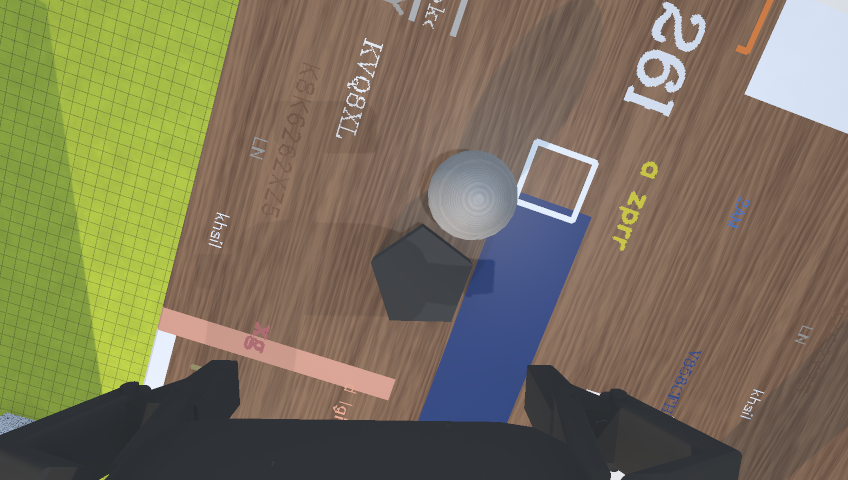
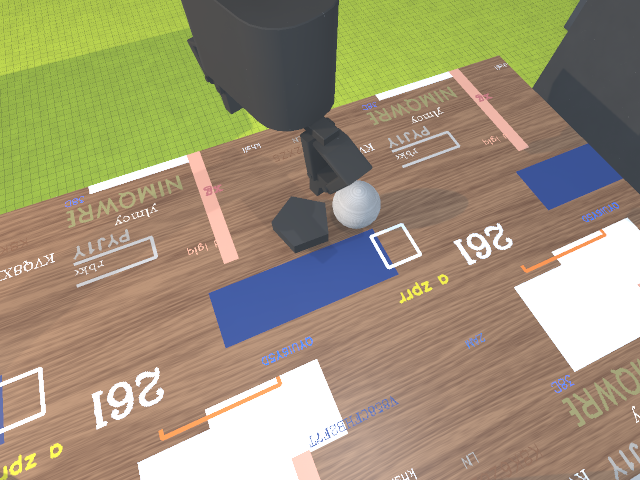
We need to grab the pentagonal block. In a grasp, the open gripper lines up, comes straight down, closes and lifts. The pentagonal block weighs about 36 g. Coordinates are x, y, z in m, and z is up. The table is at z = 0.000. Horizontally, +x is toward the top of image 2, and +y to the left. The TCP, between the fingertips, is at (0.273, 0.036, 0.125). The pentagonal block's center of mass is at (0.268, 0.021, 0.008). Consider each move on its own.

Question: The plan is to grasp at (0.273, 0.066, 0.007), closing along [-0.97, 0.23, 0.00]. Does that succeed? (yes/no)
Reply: no

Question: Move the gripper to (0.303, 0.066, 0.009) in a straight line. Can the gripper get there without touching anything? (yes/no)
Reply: no

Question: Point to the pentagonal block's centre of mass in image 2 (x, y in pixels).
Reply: (302, 223)

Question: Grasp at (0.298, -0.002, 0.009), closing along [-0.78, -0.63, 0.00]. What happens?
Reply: A finger hits the ball on the way in.

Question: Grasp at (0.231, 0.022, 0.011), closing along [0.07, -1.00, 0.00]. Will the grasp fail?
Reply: Yes
